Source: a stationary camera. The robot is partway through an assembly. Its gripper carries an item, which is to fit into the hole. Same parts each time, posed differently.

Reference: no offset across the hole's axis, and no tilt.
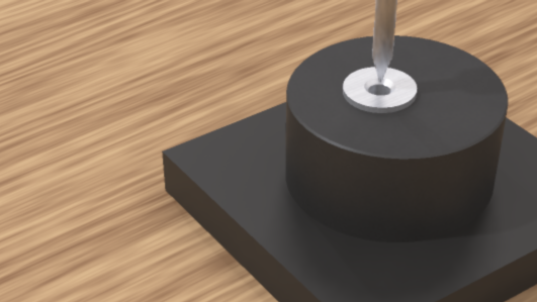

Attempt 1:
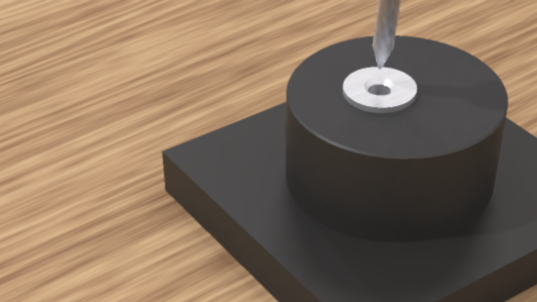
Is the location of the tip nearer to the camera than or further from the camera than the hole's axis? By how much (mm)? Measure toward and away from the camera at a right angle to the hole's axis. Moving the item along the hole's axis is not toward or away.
1.3 mm further
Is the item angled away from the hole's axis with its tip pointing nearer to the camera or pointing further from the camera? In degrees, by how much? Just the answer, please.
13.5 deg further
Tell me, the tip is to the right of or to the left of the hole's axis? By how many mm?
0.4 mm left
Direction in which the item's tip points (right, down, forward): [-0.01, 0.54, 0.84]

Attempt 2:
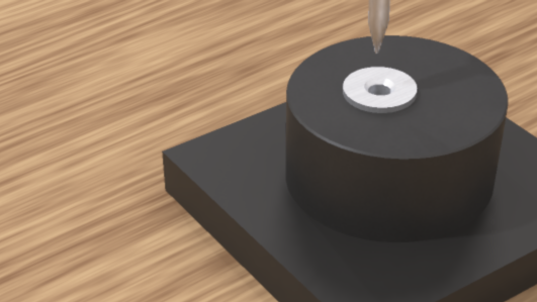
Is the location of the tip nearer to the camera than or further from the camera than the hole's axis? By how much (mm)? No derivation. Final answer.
0.5 mm nearer
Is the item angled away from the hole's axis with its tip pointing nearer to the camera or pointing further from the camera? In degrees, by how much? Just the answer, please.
13.1 deg nearer
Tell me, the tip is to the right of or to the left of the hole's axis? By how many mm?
1.6 mm left
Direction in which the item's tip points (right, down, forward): [0.01, 0.86, 0.50]

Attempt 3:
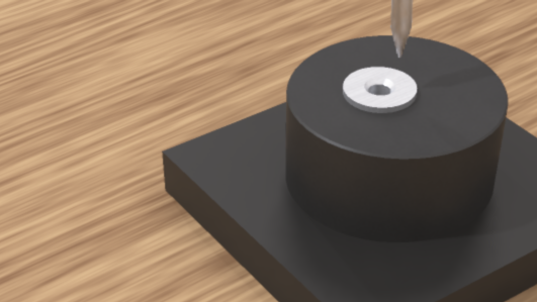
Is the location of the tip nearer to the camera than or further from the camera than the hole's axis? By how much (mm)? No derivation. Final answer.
1.9 mm further
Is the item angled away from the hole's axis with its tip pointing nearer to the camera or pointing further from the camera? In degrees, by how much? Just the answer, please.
9.9 deg nearer
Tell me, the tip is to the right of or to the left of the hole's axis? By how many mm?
4.7 mm right
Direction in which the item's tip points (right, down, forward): [0.03, 0.84, 0.55]

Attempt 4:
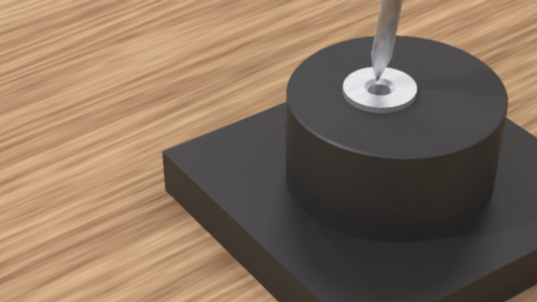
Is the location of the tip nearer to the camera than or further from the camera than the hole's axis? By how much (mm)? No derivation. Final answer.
2.8 mm further
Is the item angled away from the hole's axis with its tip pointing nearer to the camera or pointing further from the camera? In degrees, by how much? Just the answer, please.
5.2 deg further
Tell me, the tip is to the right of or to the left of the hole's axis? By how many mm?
1.0 mm left
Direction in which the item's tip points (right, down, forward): [-0.07, 0.65, 0.75]

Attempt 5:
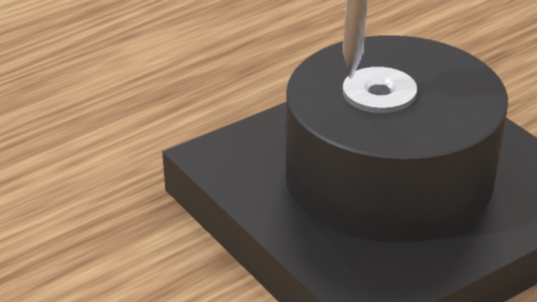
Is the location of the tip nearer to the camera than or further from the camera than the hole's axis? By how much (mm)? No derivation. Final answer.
2.4 mm nearer
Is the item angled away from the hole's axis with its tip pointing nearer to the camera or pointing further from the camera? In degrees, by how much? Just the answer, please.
0.3 deg nearer
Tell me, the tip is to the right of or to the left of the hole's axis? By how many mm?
8.1 mm left
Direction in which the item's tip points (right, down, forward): [0.00, 0.73, 0.68]
